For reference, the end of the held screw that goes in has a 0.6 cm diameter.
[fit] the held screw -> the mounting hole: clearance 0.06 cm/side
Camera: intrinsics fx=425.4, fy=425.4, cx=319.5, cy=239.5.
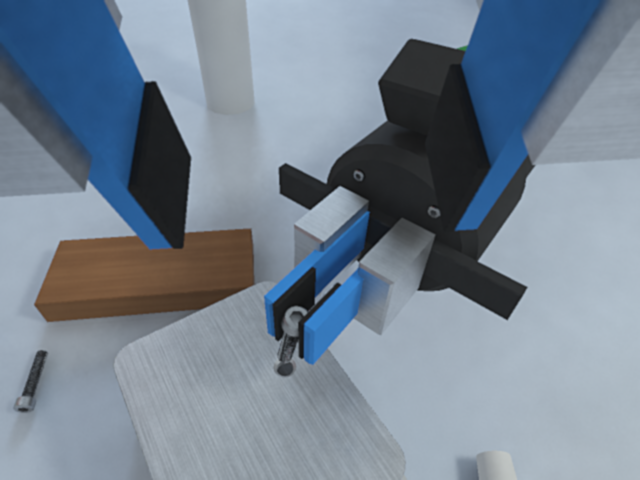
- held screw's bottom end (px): (284, 356)
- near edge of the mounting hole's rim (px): (285, 374)

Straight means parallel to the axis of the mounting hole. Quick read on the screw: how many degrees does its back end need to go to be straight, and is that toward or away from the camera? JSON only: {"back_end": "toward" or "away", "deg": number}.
{"back_end": "away", "deg": 7}
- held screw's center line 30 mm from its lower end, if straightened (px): (282, 313)
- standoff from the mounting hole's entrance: 13.9 mm
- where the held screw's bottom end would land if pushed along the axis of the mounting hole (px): (285, 372)
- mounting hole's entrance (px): (284, 366)
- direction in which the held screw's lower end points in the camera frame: [-0.19, 0.61, 0.77]

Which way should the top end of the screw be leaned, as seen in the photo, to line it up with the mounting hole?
Left

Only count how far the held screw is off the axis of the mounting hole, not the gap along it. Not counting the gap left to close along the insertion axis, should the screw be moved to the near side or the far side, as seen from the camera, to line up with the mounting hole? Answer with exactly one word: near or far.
far

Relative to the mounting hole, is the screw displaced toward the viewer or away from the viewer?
Toward the viewer
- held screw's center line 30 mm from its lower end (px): (295, 321)
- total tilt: 11°
